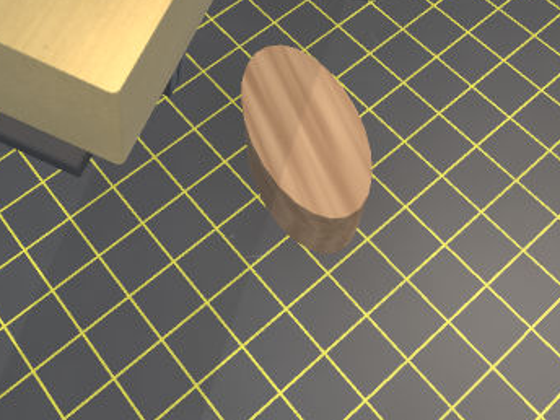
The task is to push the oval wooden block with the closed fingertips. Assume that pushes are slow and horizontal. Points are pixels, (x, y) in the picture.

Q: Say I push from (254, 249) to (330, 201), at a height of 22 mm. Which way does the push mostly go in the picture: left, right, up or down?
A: right

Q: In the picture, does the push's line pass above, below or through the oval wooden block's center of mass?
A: Below it

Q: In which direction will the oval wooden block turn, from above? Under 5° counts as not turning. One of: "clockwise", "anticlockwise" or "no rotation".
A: anticlockwise
